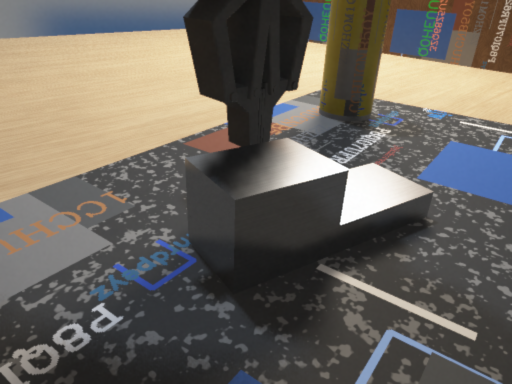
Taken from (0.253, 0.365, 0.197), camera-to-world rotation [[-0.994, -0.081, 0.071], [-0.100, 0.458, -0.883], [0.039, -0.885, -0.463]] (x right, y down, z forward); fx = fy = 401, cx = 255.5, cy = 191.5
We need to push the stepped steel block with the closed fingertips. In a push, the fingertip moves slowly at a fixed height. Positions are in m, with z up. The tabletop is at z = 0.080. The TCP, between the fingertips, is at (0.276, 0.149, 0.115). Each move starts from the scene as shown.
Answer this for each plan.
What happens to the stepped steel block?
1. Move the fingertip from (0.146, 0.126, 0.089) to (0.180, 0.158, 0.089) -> It slides along with almost no turn.
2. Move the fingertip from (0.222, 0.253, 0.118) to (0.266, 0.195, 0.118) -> It slides, and turns clockwise by about 25° (seen from above).
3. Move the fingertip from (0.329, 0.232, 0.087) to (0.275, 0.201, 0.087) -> It slides along with almost no turn.
